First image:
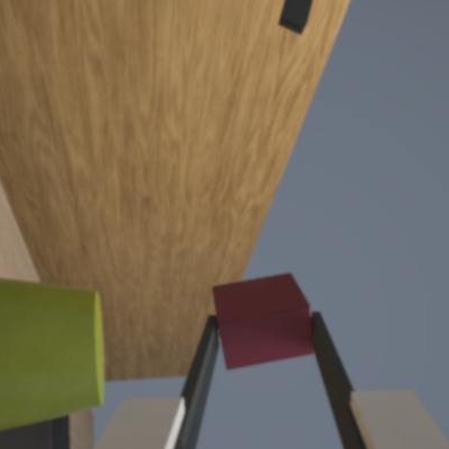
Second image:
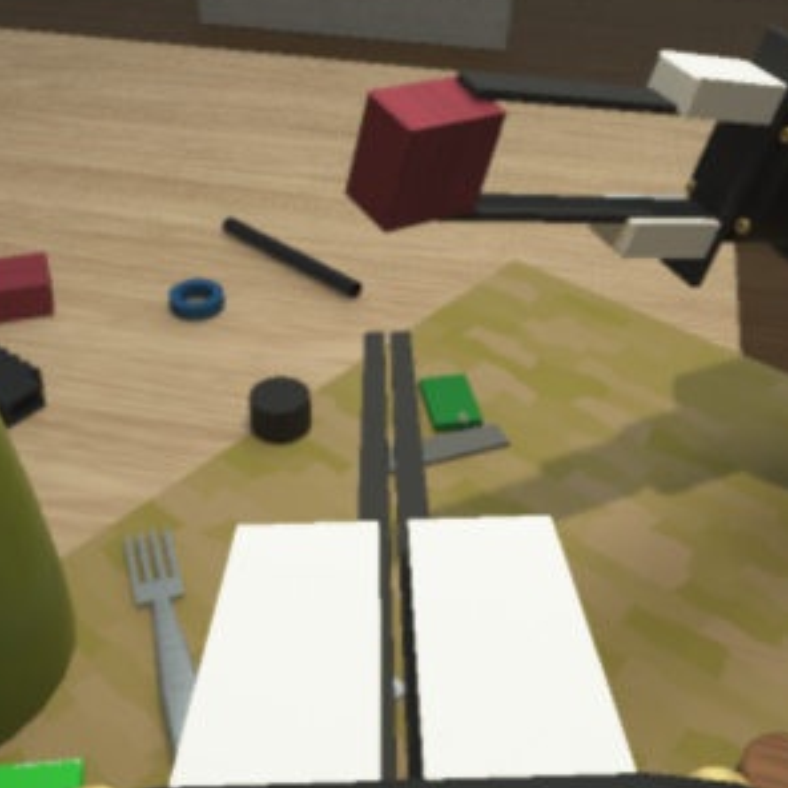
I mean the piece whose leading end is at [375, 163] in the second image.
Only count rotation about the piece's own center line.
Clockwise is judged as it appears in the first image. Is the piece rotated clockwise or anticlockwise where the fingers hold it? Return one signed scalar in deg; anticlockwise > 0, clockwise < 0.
5
